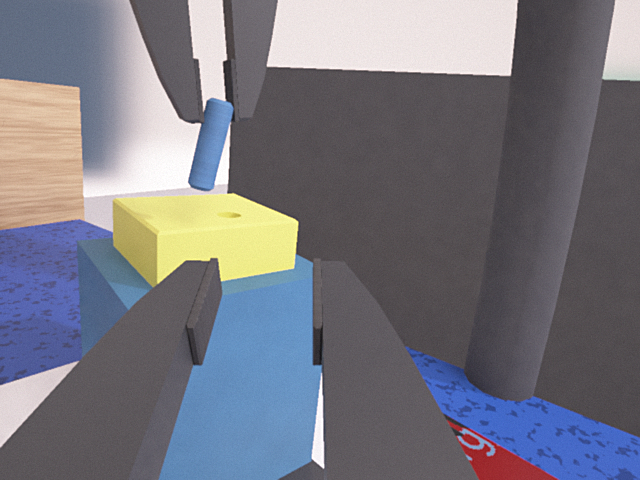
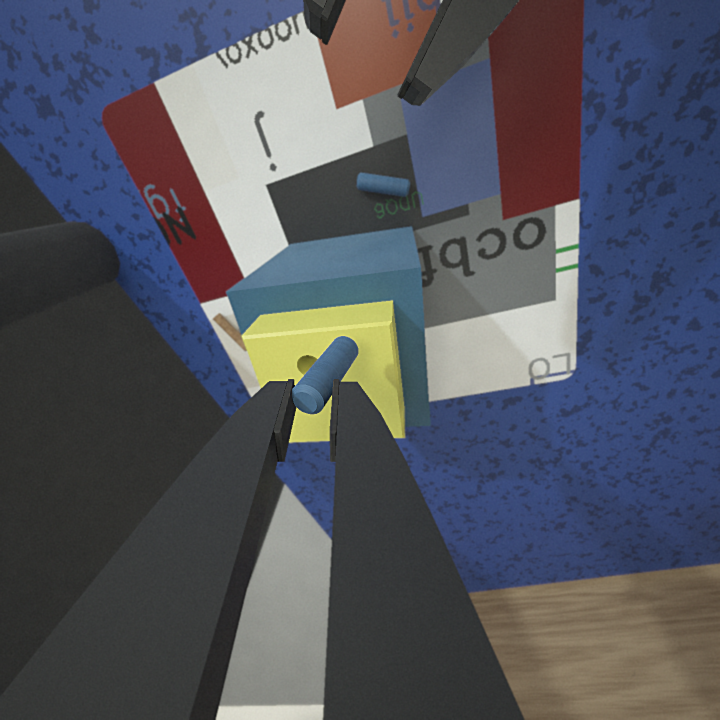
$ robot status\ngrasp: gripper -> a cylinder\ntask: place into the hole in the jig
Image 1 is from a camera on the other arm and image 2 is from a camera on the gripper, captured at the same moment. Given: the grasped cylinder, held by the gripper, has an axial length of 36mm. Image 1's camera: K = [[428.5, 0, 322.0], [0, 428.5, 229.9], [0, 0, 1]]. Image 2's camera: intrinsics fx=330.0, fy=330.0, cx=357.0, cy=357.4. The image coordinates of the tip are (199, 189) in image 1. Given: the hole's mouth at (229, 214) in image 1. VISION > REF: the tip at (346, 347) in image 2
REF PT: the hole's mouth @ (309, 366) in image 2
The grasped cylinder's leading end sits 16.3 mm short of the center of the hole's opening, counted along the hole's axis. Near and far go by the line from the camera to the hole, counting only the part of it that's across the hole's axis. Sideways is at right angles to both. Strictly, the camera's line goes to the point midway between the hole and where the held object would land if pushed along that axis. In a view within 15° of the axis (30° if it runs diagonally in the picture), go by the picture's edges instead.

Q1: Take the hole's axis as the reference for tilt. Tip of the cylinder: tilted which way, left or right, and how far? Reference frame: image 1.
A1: 11° to the left
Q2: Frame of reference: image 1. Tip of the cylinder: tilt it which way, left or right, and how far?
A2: 11° to the right
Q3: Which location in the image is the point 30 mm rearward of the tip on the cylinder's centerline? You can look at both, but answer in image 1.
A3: (217, 115)
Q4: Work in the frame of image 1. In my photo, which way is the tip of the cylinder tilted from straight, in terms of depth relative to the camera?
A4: Toward the camera
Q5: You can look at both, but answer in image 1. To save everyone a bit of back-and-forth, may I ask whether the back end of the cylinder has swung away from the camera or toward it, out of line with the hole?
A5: Away
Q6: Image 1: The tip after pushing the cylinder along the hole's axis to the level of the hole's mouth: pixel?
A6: (198, 227)
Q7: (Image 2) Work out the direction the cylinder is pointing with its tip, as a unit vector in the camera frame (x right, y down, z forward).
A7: [0.31, -0.47, 0.83]
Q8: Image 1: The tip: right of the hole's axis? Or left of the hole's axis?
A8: left
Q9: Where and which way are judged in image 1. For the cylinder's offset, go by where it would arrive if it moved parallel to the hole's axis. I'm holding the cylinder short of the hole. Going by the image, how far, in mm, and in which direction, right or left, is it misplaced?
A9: 12.9 mm, left
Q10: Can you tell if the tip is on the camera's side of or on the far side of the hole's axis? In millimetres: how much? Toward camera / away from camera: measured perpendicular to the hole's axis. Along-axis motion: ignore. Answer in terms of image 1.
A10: camera's side, 24.7 mm
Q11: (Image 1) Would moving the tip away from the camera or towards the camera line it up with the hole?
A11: away
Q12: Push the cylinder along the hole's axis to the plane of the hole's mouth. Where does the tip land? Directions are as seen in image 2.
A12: (351, 328)
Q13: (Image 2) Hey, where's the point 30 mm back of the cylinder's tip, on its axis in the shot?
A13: (313, 391)
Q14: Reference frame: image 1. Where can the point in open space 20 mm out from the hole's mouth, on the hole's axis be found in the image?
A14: (231, 172)
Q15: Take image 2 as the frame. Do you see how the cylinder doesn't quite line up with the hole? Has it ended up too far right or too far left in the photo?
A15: It's ended up too far right.
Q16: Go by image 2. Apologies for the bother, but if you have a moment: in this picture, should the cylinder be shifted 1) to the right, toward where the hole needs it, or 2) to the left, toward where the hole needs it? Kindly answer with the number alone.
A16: 2
